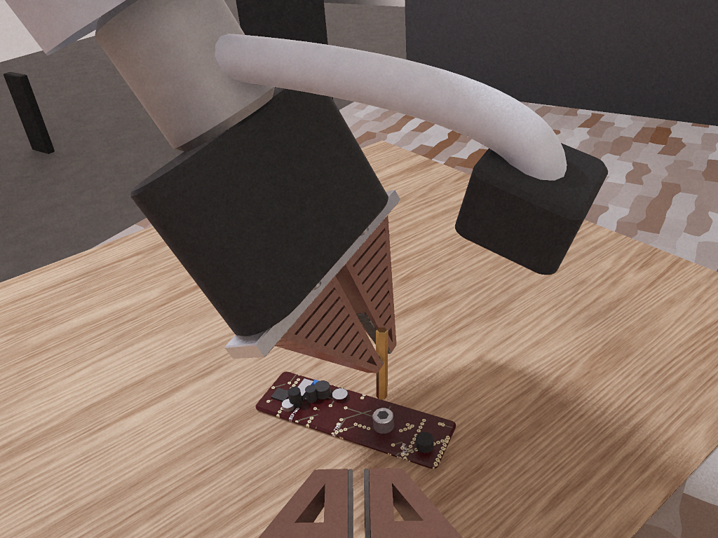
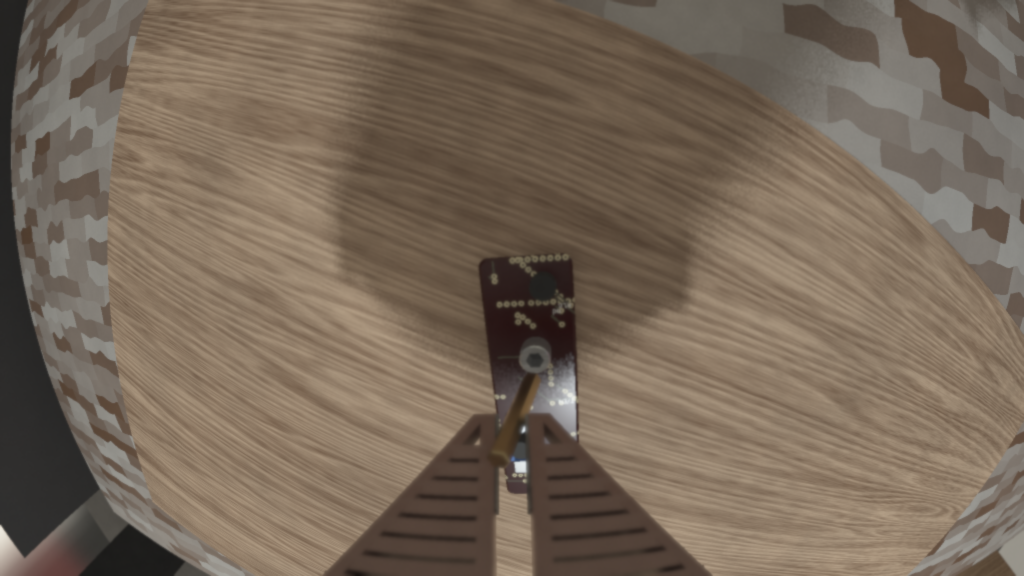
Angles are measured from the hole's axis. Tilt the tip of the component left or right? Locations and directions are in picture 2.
Left
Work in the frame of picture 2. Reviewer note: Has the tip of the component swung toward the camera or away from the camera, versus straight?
The tip has swung 2° toward the camera.
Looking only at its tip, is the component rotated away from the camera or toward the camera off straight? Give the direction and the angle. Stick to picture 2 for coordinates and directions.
Toward the camera, 2°
